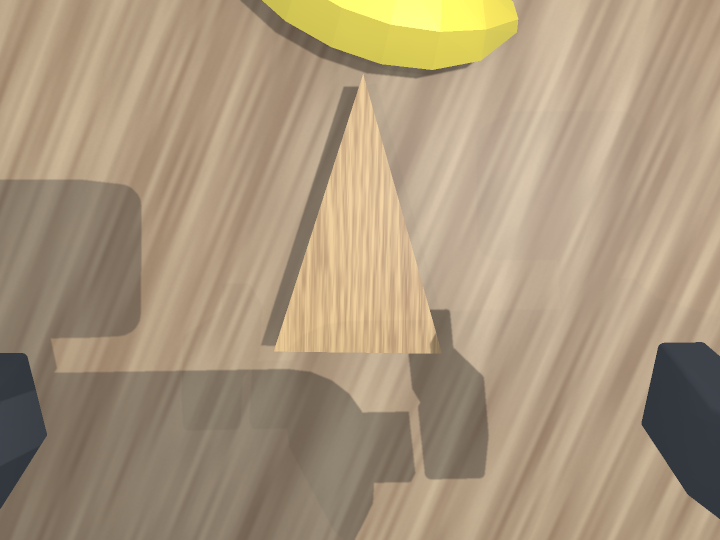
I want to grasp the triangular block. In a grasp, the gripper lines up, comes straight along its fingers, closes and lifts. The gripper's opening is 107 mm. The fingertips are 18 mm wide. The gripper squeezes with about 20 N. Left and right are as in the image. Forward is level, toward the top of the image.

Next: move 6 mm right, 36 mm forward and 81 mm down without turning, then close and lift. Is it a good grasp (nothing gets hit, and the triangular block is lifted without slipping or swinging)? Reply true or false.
false

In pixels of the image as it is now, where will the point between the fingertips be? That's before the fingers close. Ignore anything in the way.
(365, 196)

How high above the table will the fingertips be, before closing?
26 mm

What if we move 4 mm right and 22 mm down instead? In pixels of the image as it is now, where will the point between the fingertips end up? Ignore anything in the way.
(365, 362)

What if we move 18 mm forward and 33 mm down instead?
(346, 273)
